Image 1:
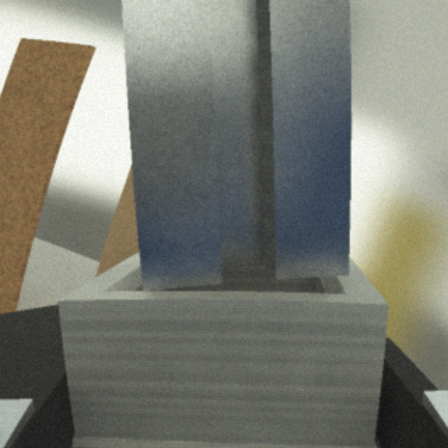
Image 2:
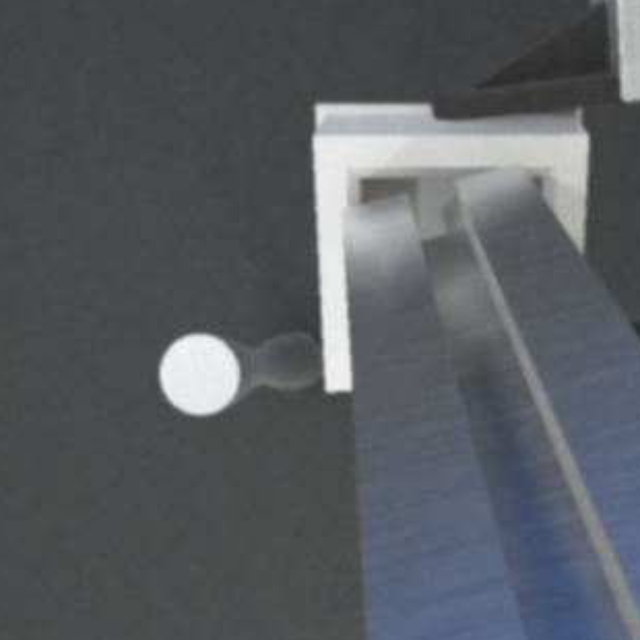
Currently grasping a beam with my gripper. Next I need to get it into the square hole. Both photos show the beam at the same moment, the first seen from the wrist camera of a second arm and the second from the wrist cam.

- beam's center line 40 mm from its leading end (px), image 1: (223, 20)

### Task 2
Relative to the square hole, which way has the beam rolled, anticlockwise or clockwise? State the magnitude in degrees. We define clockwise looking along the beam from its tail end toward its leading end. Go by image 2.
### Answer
anticlockwise, 14 degrees

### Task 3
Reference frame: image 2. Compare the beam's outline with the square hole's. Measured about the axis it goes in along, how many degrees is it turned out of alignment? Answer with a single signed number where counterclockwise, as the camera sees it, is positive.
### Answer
+14 degrees

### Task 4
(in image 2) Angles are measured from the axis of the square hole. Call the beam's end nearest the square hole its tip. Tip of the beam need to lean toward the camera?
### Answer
No

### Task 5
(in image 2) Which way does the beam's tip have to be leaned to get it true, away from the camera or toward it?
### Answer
Away

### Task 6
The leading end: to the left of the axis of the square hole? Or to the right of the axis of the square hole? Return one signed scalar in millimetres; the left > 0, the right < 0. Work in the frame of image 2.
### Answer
0.0
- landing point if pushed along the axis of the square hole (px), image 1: (233, 269)
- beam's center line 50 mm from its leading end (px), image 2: (492, 395)
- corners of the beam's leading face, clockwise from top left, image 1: (144, 247), (295, 236), (348, 275), (143, 291)
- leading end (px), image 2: (452, 271)
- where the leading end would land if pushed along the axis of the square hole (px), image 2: (451, 268)
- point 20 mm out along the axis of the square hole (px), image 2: (454, 306)
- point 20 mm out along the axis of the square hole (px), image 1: (232, 151)
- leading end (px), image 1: (233, 258)
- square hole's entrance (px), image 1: (232, 269)

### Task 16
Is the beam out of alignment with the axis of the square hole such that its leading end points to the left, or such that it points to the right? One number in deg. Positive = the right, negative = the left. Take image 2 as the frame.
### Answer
-5
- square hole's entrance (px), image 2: (451, 268)
